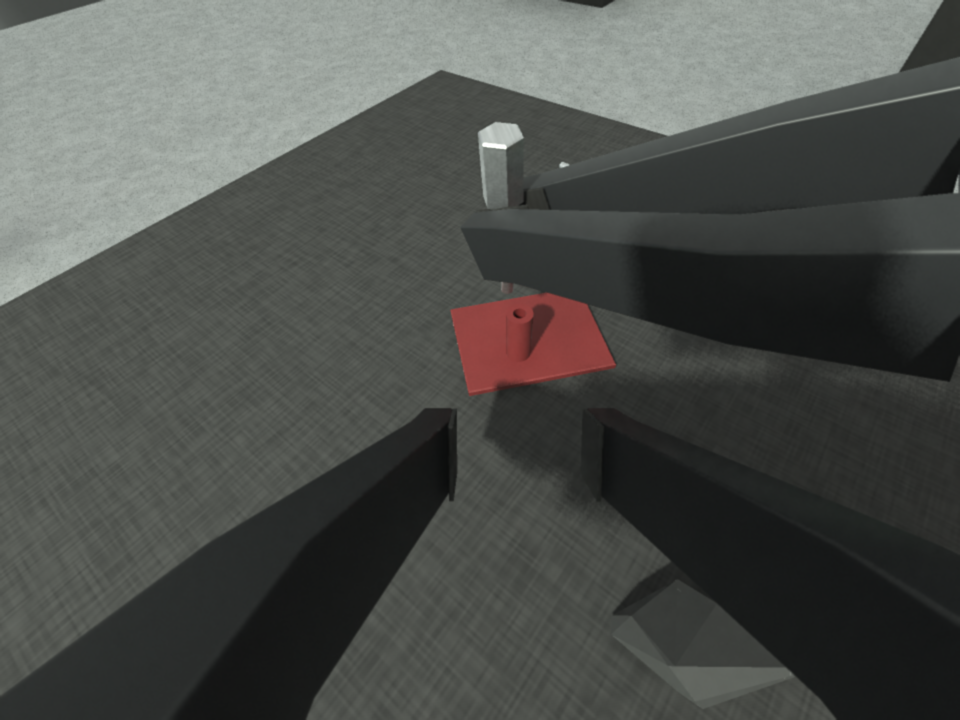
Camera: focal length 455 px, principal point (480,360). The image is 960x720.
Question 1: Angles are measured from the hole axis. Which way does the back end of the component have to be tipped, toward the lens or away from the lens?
Away from the lens
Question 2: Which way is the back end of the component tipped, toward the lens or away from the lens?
Toward the lens
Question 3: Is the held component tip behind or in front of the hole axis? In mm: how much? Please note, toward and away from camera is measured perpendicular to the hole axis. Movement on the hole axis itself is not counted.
behind, 3 mm
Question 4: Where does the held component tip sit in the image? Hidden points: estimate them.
(507,289)
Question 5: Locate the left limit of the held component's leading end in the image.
(501,290)
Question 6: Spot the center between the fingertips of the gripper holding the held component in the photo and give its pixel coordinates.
(495,230)
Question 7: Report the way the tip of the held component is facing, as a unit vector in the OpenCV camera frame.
[0.08, 0.55, 0.83]
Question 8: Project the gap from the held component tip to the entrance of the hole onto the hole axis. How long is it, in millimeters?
11 mm
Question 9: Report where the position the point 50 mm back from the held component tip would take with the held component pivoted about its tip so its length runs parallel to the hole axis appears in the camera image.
(507,184)
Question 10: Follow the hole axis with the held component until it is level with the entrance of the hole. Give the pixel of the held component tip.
(507,307)
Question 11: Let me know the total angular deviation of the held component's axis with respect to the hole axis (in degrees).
4°
